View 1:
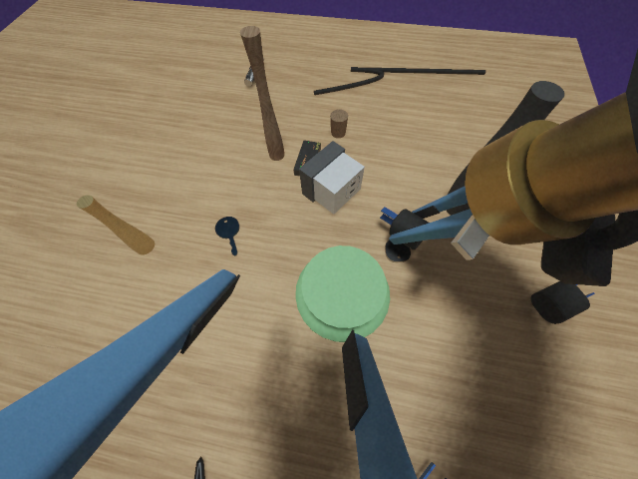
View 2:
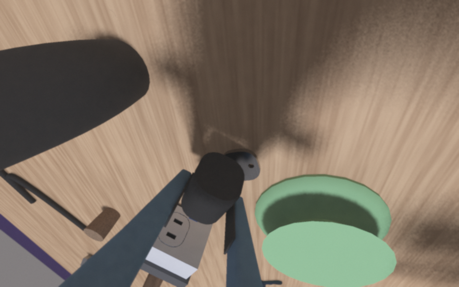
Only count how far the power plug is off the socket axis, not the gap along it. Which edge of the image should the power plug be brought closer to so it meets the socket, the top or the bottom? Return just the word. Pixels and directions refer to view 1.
top
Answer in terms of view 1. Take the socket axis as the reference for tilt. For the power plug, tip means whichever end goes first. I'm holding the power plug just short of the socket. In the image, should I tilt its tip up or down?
Up
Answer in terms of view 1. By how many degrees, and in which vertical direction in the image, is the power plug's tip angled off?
4° down
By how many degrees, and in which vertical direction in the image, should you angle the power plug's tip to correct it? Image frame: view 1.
4° up
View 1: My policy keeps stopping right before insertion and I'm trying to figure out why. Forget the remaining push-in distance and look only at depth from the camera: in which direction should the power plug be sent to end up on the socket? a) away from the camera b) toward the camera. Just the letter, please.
a
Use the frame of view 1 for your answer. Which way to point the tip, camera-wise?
Toward the camera.
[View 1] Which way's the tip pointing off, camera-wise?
Away from the camera.
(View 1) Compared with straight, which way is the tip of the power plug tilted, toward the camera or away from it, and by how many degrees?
Away from the camera, 4°
